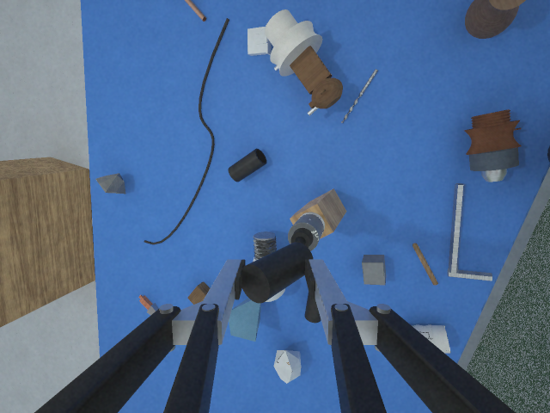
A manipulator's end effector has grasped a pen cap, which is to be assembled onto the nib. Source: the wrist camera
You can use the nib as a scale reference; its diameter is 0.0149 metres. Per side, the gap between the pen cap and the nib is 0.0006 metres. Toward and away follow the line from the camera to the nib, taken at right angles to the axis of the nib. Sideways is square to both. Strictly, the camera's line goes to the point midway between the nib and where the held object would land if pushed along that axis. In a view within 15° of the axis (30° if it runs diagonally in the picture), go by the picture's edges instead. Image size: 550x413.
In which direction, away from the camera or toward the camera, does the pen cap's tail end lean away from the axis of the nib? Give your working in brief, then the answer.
Leading end at [299, 258]
30 mm back along its center line: [267, 276]
If it were straight, that would be at [287, 279]
The difference has a component of 10.7 px away from the camera
At about 1.76 px/mm, that's 10.7 / 1.76 = 6.1 mm
Its tail end leans asin(6.1 / 30) = 12° that way, so its leading end points toward the camera
Final answer: away

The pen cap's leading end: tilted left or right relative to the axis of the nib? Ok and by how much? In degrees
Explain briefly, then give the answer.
Leading end at [299, 258]
30 mm back along its center line: [267, 276]
If it were straight, that would be at [287, 279]
The difference has a component of 18.8 px left
At about 1.99 px/mm, that's 18.8 / 1.99 = 9.4 mm
Its tail end leans asin(9.4 / 30) = 18° that way, so its leading end points right
Final answer: 18 deg right

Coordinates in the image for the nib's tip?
[298, 244]

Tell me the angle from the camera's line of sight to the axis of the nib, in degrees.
21

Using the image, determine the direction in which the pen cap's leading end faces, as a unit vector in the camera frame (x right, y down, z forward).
[0.62, -0.18, 0.77]

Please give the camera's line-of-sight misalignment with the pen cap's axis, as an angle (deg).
39

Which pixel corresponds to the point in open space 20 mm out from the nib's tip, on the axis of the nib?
[291, 254]

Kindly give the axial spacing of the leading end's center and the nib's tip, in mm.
20.0

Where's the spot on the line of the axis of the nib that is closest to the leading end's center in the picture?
[291, 254]

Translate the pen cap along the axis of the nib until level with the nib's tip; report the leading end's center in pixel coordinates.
[305, 247]
